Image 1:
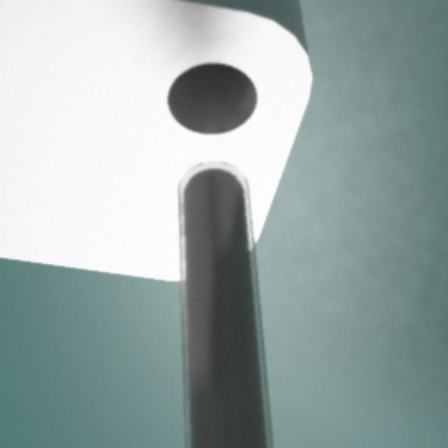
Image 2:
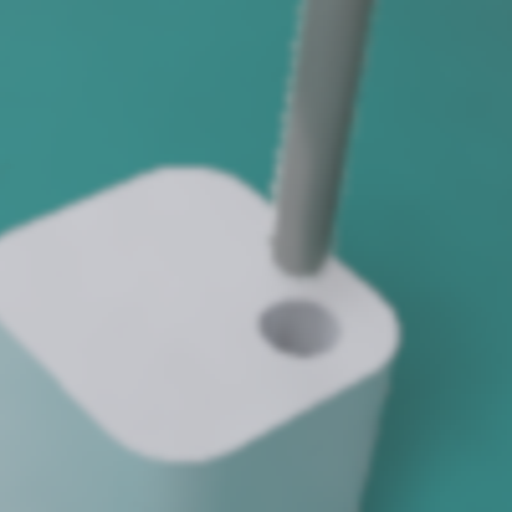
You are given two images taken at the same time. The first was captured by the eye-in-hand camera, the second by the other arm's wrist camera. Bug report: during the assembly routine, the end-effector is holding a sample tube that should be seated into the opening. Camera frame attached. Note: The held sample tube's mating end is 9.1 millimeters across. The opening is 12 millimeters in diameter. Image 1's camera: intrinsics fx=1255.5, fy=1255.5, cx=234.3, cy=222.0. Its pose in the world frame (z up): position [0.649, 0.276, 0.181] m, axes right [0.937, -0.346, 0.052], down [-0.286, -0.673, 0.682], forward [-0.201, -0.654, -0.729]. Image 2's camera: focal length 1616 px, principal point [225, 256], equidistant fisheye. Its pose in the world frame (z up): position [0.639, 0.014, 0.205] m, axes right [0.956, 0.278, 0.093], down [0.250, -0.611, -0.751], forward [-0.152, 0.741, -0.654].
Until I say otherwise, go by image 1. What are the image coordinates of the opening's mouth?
[212, 99]
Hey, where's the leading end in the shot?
[213, 185]
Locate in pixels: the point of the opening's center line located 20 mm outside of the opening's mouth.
[219, 202]
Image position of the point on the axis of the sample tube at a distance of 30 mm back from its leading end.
[224, 369]
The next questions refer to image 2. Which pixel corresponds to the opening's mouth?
[300, 327]
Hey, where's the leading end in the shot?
[297, 265]
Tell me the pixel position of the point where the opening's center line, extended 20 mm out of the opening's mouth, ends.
[318, 219]
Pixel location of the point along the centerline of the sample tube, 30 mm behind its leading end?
[326, 82]
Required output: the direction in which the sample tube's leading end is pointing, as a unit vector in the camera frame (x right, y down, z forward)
[-0.09, 0.75, 0.65]
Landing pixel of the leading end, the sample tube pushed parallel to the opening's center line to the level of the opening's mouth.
[285, 337]
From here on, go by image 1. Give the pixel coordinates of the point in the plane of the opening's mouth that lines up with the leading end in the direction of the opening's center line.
[209, 117]
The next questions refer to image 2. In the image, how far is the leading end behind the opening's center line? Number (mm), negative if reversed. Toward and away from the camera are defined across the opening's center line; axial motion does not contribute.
-2.4
